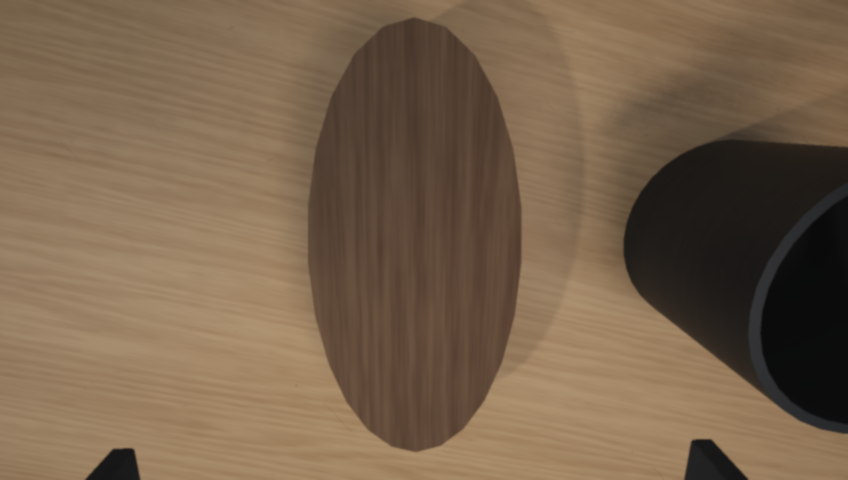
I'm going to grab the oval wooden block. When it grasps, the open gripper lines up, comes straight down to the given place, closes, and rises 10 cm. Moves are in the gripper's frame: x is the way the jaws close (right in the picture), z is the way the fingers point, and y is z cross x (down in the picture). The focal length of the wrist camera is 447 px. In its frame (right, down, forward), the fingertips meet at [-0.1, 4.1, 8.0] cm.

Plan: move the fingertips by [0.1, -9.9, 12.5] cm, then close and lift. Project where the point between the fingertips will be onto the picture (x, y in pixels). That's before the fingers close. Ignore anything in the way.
[415, 17]

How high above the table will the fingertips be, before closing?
0.7 cm

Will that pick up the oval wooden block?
No.

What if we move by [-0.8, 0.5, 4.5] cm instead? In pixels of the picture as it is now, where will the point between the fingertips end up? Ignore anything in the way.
[387, 363]

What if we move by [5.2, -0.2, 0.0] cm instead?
[703, 457]
